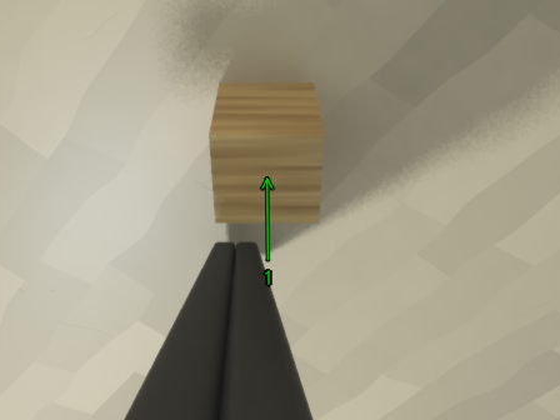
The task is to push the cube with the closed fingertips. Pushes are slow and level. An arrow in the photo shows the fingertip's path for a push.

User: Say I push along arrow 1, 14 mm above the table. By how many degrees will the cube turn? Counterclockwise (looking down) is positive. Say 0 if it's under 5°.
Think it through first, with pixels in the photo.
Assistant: The push goes from [267, 260] to [267, 178].
In the photo, it goes mostly up.
The center of mass is at [266, 149].
The push's line passes through the center of mass.
Pushing up, through the center of mass, slides it with almost no turn.
Answer: 0
